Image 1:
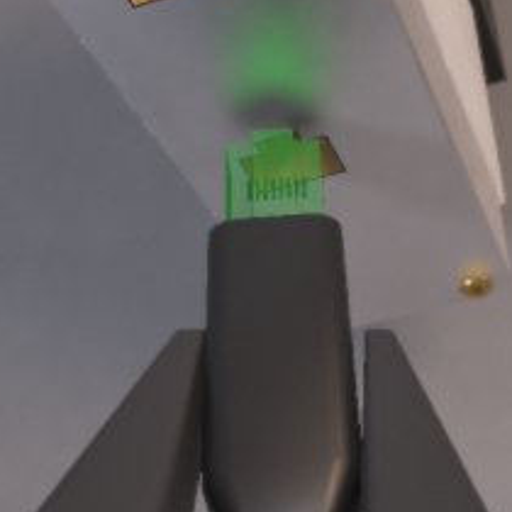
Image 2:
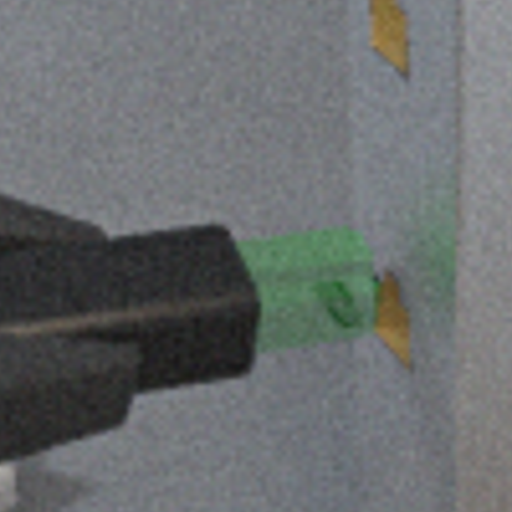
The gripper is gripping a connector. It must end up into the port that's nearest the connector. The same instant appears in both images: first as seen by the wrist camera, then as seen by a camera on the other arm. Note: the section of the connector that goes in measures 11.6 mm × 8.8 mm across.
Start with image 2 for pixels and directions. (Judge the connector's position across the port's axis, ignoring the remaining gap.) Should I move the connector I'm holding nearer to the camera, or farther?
I should move it farther.
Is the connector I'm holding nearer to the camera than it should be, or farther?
It's nearer than it should be.
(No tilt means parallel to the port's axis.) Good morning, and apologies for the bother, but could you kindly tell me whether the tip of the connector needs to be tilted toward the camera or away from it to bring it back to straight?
Toward
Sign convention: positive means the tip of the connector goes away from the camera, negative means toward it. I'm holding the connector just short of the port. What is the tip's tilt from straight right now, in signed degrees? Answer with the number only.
3
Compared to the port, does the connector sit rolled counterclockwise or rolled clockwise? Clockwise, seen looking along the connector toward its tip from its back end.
Clockwise
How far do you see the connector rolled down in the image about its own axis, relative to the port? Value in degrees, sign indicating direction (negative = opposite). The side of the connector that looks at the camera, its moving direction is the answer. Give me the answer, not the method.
19
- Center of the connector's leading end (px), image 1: (274, 158)
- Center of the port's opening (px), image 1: (292, 165)
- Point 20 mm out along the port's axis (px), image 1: (291, 288)
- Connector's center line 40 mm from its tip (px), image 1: (284, 444)
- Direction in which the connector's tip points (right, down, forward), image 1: [-0.10, -0.73, 0.68]
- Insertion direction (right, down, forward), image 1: [-0.06, -0.75, 0.66]
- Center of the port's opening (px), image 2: (392, 322)
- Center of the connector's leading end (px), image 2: (361, 280)
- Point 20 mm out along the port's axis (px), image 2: (225, 346)
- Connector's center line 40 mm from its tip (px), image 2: (21, 331)
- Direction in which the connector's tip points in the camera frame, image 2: [0.95, -0.14, 0.26]
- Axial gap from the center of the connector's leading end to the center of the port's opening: 0.004 m
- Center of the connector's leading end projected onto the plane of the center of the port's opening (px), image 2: (391, 275)
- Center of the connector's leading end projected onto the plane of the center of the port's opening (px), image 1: (275, 138)
